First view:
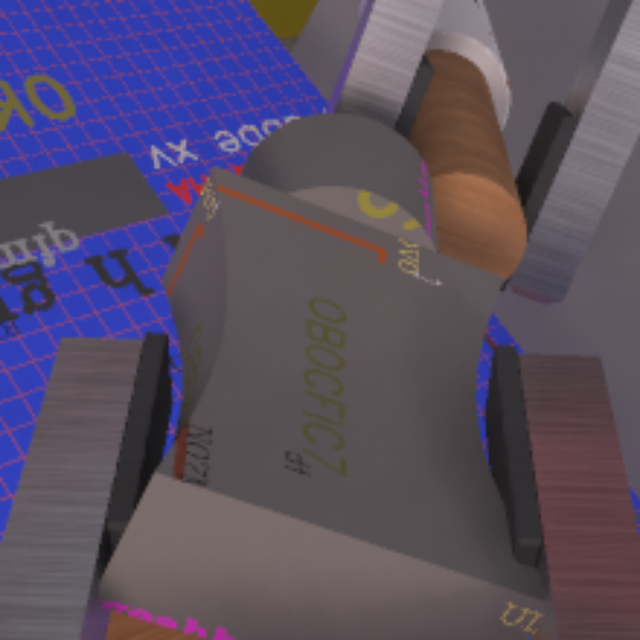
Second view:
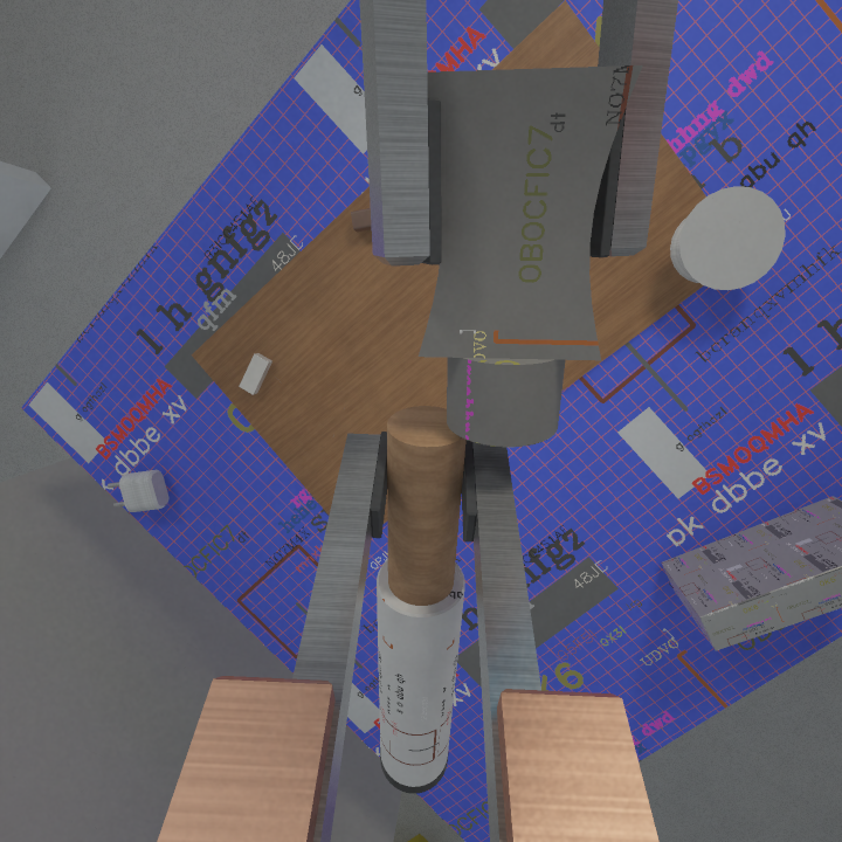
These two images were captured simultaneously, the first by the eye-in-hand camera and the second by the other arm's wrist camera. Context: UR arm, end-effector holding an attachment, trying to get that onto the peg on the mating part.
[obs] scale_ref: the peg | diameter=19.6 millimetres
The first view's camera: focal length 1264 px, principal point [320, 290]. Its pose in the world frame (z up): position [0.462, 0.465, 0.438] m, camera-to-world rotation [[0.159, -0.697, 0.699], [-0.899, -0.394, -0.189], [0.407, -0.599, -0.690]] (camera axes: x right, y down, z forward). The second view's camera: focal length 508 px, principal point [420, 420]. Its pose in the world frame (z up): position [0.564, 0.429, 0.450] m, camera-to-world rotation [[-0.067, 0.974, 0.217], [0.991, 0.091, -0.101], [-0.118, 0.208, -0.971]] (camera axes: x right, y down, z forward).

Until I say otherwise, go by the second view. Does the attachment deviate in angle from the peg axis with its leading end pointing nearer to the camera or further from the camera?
nearer

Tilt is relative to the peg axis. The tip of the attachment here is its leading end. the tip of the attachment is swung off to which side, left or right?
right

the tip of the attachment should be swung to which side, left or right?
left

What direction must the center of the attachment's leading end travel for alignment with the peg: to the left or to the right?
left

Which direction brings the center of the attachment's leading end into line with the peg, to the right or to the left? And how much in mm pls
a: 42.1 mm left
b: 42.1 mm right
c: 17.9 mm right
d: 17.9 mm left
d
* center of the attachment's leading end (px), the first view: [334, 199]
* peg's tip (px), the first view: [455, 238]
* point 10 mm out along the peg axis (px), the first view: [460, 272]
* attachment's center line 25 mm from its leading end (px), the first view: [331, 309]
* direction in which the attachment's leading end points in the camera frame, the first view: [0.03, -0.58, 0.81]
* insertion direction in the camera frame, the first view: [0.03, -0.48, 0.88]
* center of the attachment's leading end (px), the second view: [501, 422]
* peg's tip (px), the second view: [427, 425]
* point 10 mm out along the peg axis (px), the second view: [428, 388]
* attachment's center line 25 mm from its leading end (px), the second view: [507, 319]
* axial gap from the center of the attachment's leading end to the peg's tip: 1.7 mm
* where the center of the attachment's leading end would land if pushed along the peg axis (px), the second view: [500, 428]
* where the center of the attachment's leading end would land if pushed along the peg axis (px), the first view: [335, 194]
